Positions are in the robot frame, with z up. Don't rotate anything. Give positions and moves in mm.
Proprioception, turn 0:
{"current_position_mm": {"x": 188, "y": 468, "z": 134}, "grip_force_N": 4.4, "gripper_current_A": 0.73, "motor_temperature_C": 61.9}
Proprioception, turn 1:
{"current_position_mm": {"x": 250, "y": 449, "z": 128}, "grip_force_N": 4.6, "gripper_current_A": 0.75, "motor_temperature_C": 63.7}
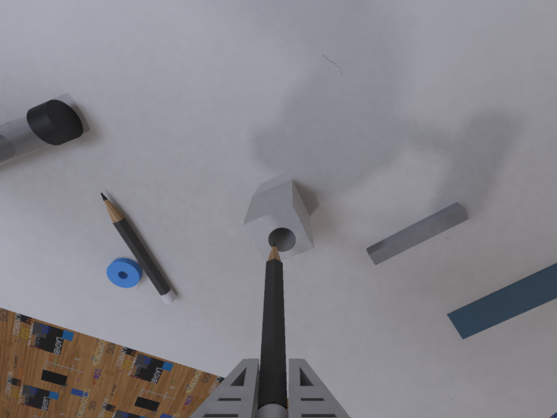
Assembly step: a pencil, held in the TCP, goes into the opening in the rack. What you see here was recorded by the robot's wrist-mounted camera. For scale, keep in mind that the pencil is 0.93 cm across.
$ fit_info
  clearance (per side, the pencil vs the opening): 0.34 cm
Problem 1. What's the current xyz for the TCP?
{"x": 250, "y": 449, "z": 128}
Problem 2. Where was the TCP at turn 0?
{"x": 188, "y": 468, "z": 134}
